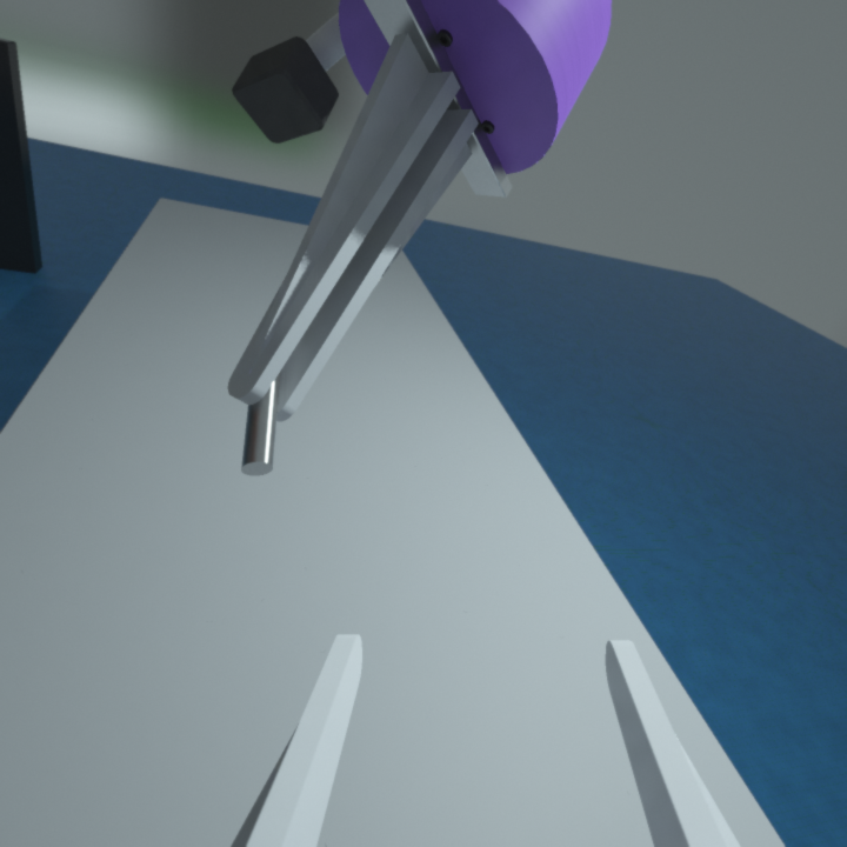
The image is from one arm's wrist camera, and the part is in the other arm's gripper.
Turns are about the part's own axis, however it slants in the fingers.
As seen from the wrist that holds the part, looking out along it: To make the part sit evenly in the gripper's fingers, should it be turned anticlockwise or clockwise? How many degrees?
17.7° anticlockwise
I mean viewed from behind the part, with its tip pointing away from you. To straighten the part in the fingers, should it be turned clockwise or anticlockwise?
anticlockwise
